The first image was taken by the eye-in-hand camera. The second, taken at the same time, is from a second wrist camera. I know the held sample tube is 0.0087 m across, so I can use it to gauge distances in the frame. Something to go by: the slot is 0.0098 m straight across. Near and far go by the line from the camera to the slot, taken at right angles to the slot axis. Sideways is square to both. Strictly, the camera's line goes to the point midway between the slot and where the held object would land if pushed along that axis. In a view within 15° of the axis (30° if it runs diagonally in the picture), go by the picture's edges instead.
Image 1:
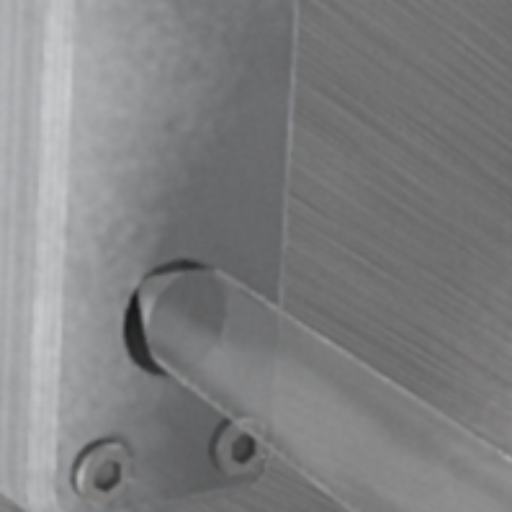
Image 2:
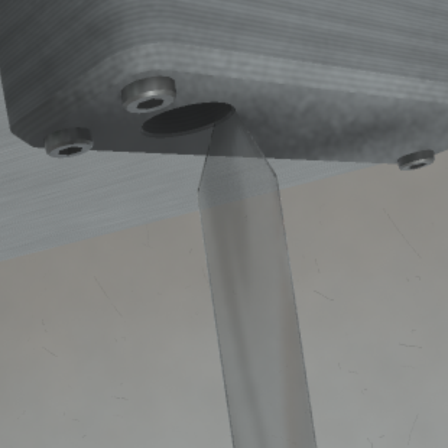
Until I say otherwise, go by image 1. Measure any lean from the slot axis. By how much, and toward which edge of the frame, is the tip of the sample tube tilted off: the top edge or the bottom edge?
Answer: 5° toward the top edge
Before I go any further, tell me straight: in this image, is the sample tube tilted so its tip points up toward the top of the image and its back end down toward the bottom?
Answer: Yes
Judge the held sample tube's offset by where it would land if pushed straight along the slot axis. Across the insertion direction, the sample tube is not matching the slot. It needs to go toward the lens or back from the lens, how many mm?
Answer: Back from the lens, 4.0 mm.
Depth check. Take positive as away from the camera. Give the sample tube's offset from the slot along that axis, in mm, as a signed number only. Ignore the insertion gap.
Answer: -4.0
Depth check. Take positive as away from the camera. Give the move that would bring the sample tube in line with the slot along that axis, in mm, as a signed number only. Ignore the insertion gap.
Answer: +4.0
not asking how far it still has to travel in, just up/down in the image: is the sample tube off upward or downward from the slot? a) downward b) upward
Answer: b
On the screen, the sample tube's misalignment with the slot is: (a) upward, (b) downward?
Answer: (a) upward
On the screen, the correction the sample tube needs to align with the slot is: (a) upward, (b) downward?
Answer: (b) downward
